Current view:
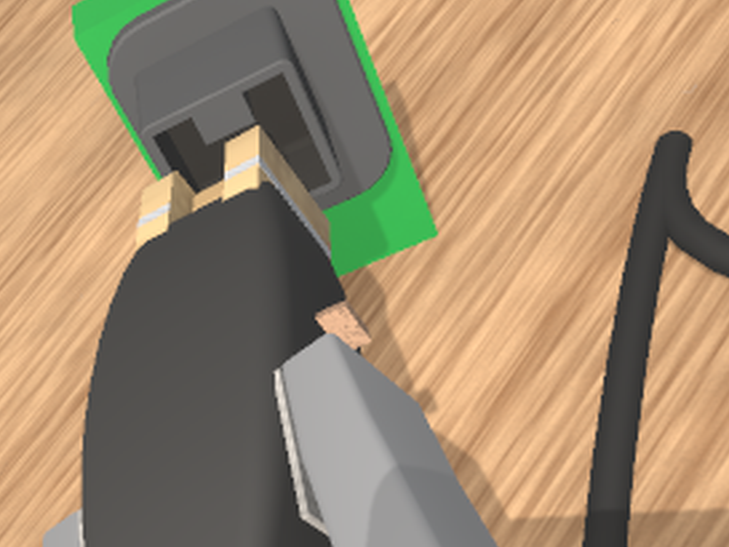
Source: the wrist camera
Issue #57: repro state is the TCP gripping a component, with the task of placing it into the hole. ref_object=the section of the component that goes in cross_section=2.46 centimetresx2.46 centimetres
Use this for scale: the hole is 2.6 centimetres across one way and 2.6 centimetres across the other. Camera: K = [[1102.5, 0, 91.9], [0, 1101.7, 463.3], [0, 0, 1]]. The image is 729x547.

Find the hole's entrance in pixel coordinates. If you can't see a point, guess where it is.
(243, 159)

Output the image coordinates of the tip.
(236, 201)

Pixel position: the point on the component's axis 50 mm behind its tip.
(228, 403)

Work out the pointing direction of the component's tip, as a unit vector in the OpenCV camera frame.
[0.11, -0.78, 0.62]

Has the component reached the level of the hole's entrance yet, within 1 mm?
no

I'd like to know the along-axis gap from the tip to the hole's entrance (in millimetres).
11.0 mm

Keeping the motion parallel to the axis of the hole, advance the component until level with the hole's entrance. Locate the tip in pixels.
(230, 168)

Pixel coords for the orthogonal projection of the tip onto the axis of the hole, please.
(251, 192)

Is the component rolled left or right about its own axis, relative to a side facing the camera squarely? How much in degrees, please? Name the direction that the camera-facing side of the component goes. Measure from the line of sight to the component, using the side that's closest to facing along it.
left, 34°

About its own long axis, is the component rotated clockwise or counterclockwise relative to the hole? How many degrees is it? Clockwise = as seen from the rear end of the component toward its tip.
counterclockwise, 9°

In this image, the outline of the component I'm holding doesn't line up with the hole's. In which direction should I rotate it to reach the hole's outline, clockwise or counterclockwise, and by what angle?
Clockwise, 9°.

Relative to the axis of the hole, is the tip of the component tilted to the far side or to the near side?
near side

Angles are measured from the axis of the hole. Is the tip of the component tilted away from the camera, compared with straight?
No

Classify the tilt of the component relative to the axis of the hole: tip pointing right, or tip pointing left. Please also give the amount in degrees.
right, 8°

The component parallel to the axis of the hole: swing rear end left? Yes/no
no

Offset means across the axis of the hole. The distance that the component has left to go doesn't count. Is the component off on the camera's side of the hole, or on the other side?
the other side

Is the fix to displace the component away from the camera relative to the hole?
No

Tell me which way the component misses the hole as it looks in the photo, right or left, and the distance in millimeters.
Left, 2.9 millimeters

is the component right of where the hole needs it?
no

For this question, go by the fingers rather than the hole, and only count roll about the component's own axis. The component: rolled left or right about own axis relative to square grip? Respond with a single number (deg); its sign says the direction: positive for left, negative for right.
-9

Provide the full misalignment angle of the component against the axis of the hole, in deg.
9°
